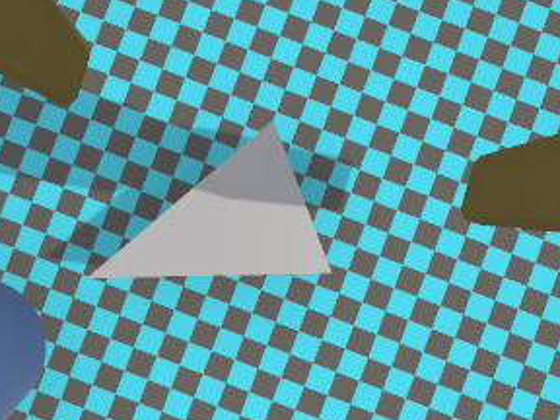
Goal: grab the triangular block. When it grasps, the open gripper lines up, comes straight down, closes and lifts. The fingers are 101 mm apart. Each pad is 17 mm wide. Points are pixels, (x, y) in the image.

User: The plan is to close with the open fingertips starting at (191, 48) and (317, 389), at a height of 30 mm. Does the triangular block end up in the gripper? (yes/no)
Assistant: yes
